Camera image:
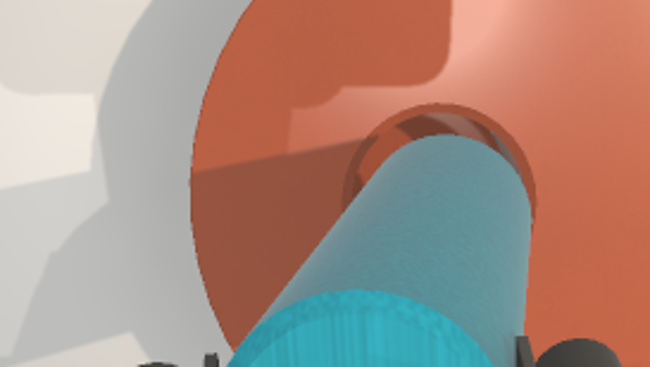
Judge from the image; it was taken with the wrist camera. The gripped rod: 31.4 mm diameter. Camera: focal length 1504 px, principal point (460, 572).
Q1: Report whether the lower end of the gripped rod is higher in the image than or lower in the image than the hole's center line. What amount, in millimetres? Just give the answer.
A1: Higher, 0.1 mm
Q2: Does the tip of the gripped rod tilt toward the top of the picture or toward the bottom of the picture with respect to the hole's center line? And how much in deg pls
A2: Up, 1.0 degrees
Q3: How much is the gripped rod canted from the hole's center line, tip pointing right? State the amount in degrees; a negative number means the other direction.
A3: 7.8
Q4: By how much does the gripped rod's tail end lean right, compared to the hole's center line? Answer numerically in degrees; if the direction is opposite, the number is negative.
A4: -7.8
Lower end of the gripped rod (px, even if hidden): (447, 220)
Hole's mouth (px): (439, 205)
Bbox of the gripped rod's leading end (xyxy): [374, 145, 520, 293]
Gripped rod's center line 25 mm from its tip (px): (437, 245)
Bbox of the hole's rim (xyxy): [352, 114, 525, 292]
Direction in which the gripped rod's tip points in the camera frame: [0.06, -0.38, 0.92]
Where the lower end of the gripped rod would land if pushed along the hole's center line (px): (439, 204)
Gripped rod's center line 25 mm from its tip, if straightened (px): (457, 242)
